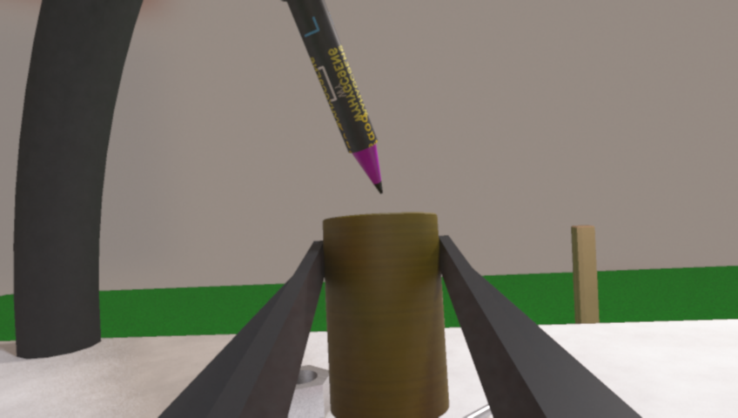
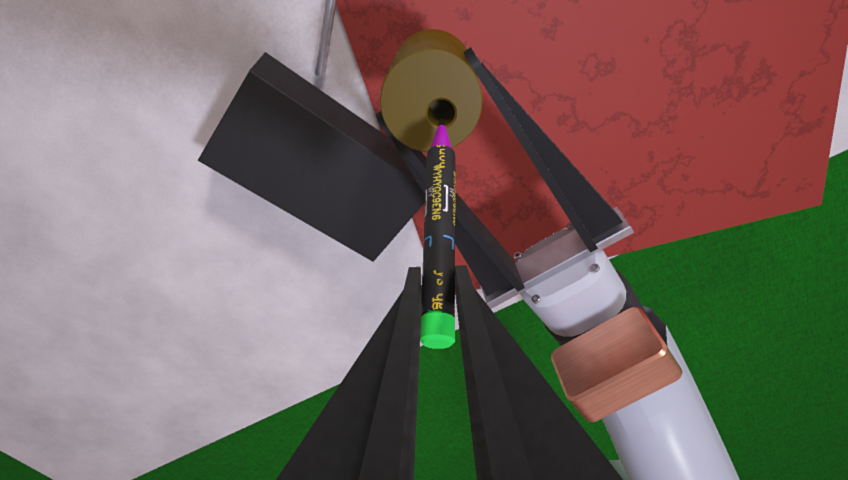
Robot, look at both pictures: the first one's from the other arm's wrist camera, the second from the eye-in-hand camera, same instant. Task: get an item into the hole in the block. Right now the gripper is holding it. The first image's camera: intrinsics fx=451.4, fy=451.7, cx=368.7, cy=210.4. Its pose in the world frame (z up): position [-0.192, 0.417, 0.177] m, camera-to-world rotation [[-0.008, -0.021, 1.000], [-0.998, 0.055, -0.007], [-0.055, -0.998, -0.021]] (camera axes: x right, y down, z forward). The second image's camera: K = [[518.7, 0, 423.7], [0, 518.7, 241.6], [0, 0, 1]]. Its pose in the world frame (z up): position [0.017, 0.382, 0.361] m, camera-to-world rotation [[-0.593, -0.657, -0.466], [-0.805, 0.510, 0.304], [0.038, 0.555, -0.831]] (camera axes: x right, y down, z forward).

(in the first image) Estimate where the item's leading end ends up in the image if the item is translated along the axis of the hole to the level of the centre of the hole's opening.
[382, 216]
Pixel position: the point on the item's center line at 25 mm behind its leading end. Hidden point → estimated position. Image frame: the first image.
[353, 120]
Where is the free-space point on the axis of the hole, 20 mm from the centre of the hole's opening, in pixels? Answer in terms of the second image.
[441, 129]
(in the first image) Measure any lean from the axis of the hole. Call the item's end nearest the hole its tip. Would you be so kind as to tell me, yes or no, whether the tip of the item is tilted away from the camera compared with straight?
Yes
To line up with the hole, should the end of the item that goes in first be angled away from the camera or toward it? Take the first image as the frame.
toward
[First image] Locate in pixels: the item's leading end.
[381, 193]
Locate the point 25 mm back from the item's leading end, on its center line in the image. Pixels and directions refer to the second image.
[440, 174]
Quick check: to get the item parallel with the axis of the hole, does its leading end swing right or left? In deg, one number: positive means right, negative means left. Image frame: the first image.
-17.5
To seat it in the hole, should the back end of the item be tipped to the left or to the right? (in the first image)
right
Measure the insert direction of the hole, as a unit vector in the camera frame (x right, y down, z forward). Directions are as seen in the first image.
[0.05, 0.99, -0.09]
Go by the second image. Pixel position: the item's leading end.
[441, 119]
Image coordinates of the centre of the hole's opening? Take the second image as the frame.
[441, 113]
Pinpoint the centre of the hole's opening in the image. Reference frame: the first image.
[382, 216]
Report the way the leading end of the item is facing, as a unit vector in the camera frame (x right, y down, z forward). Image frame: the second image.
[0.03, -0.86, 0.50]
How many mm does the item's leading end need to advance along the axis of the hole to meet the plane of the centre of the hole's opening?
7.4 mm
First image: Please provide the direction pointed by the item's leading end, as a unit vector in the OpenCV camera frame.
[0.36, 0.87, 0.34]
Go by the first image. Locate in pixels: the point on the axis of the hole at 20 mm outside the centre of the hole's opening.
[379, 155]
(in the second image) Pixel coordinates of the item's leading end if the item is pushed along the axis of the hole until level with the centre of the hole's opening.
[441, 114]
